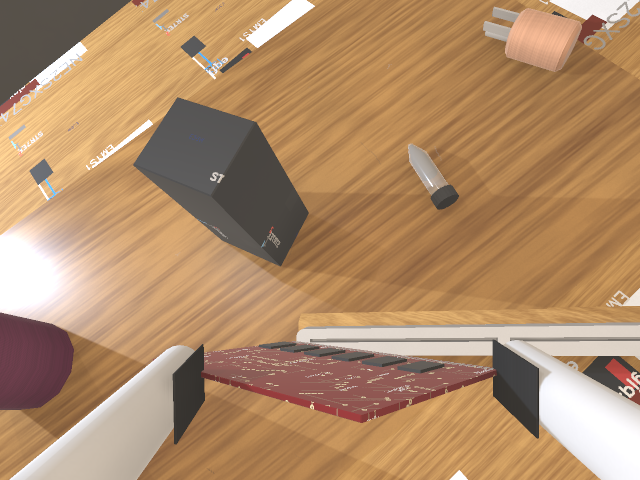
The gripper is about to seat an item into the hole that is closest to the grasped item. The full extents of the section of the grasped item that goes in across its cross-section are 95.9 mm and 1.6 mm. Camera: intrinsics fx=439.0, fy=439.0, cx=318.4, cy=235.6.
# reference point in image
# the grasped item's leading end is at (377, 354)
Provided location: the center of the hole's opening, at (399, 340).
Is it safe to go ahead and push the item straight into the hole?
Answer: Not yet. Swing the item's back end 33° right, pivoting on its leading end. Move the item 6.2 mm right and 3.5 mm down in the image. Then push it straight in.
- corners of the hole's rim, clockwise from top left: (313, 338), (493, 337), (493, 341), (313, 342)
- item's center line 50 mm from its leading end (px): (277, 372)
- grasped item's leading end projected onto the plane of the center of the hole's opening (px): (387, 333)
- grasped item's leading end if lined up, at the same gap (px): (394, 363)
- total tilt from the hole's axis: 33°
